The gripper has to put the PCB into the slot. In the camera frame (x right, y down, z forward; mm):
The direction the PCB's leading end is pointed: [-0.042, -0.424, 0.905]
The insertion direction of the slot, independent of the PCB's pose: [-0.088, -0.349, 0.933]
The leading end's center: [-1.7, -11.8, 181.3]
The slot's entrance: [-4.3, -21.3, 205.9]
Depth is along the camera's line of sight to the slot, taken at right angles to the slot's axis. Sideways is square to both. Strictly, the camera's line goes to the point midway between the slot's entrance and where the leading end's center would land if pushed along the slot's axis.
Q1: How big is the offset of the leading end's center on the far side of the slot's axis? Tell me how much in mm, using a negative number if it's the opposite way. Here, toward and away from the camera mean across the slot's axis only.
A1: 0.2
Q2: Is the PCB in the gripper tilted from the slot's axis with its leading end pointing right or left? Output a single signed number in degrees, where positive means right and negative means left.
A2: 4
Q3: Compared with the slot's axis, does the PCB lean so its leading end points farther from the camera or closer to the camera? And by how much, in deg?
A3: 4 degrees closer
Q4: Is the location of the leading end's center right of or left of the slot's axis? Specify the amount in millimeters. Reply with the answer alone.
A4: 0.2 mm right
